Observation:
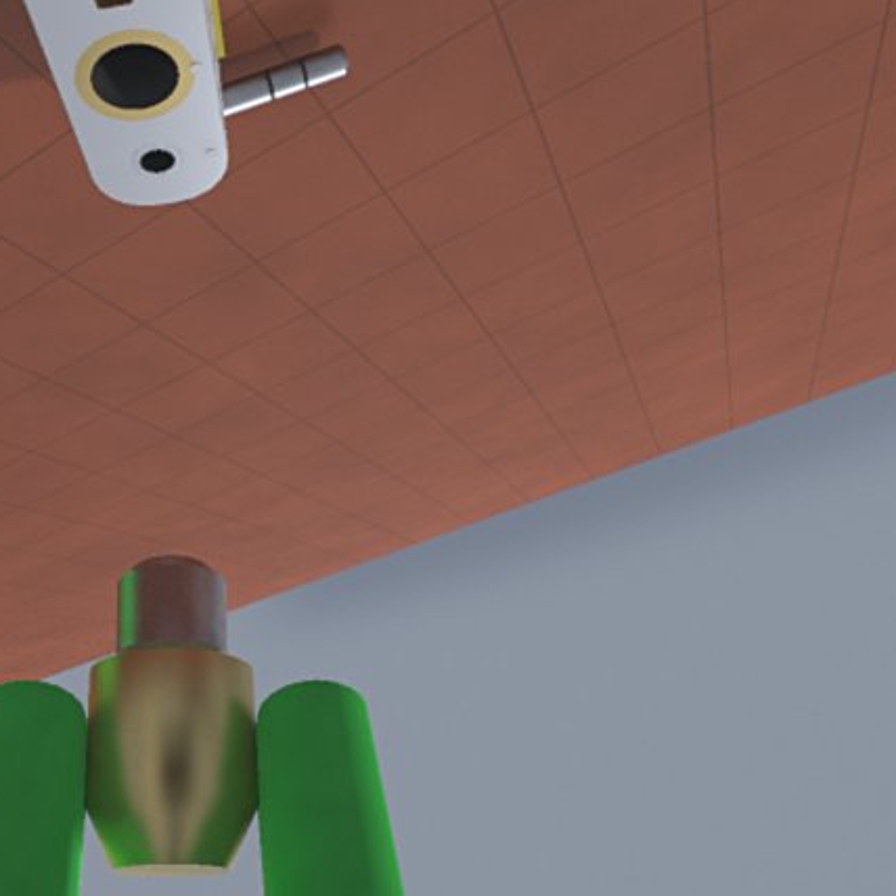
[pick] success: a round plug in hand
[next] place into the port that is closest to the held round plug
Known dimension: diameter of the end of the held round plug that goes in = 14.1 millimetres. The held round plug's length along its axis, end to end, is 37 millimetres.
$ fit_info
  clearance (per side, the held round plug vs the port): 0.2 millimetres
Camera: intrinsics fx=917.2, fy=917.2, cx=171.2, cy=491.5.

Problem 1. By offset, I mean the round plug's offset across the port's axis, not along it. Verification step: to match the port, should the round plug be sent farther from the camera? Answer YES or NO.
YES
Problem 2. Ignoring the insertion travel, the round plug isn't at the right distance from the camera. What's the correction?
Move it farther from the camera.
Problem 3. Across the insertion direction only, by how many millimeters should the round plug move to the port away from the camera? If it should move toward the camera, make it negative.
+0.9 mm
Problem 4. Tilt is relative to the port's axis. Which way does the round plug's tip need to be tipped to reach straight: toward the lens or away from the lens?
Toward the lens, by 9.3°.
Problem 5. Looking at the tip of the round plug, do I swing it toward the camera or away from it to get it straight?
Toward
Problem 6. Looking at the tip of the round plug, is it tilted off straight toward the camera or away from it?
Away
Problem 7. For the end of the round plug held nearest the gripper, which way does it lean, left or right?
left
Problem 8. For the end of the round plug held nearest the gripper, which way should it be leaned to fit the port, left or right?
right
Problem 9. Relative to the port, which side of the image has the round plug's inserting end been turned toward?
Right
